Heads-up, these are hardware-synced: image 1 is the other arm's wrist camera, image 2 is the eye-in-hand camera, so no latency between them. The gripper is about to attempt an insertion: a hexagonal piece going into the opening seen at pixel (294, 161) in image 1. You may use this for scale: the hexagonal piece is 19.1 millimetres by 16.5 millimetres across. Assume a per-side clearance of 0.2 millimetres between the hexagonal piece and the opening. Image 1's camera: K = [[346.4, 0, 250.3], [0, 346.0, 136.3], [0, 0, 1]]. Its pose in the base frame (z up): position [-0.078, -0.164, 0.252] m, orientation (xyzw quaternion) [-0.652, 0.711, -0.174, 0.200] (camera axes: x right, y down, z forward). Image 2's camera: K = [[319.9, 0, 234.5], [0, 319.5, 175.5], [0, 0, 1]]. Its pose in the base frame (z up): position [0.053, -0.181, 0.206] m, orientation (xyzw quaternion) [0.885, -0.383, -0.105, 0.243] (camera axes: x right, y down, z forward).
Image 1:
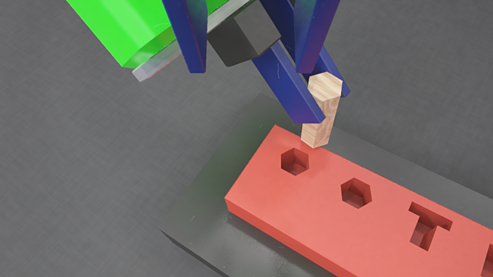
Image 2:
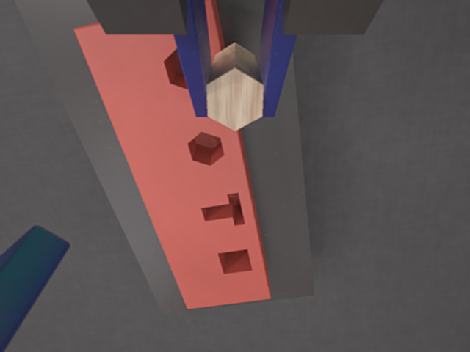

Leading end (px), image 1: (315, 135)
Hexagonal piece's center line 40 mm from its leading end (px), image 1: (322, 96)
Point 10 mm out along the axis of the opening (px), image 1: (295, 153)
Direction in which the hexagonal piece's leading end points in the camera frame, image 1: [0.06, 0.51, 0.86]
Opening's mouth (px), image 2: (185, 69)
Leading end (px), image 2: (235, 66)
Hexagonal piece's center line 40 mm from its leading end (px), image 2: (235, 93)
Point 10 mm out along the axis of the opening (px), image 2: (182, 74)
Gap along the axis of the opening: 1.9 mm
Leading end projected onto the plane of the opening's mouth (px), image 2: (234, 65)
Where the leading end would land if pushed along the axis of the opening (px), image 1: (314, 136)
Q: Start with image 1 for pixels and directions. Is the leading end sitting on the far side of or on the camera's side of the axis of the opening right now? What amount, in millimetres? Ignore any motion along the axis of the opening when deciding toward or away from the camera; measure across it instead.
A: Far side, 19.5 mm
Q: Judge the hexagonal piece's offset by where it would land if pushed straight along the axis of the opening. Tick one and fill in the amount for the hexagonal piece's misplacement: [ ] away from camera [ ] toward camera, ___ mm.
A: Away from camera, 19.5 mm
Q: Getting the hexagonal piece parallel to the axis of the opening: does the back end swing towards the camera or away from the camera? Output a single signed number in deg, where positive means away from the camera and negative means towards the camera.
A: 0
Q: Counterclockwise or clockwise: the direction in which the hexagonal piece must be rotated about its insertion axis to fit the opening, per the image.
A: counterclockwise
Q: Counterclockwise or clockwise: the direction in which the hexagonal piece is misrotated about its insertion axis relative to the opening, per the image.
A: clockwise
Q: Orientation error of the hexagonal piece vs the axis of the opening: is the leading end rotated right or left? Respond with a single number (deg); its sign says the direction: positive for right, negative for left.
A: 0
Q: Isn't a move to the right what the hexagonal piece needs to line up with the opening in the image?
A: No
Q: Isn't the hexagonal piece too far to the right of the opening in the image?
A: Yes
